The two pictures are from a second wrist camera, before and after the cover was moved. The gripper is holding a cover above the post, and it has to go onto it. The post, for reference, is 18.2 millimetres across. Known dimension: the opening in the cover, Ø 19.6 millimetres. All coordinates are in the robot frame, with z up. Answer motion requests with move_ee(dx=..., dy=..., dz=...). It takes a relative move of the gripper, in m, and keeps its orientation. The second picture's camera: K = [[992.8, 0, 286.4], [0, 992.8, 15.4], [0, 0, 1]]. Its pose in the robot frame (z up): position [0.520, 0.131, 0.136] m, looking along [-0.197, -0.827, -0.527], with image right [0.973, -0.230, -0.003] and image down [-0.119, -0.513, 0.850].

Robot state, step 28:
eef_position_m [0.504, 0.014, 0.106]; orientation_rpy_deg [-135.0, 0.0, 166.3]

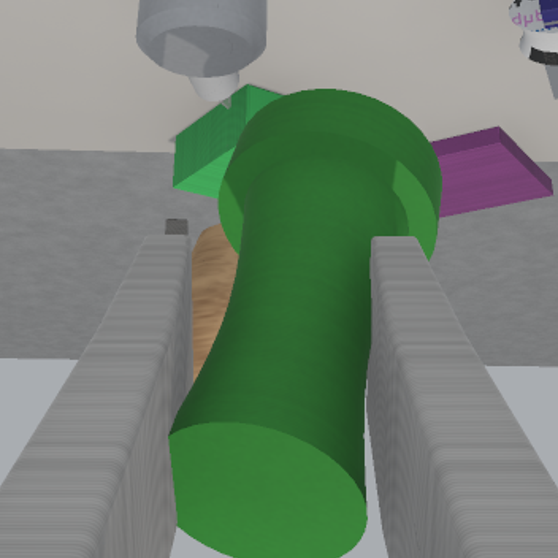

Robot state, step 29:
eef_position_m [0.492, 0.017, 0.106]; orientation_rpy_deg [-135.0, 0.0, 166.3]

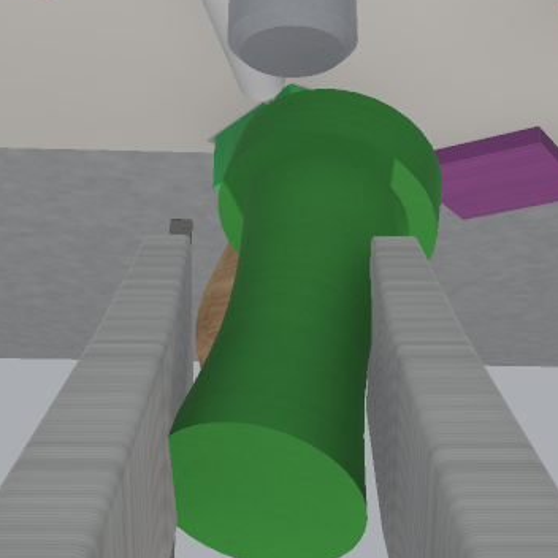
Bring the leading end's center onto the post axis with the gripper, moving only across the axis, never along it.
move_ee(dx=-0.004, dy=0.010, dz=0.000)
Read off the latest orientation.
[-135.0, 0.0, 166.3]
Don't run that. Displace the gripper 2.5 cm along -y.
move_ee(dx=0.000, dy=-0.025, dz=0.000)
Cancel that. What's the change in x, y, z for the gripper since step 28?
[-0.012, 0.003, 0.000]
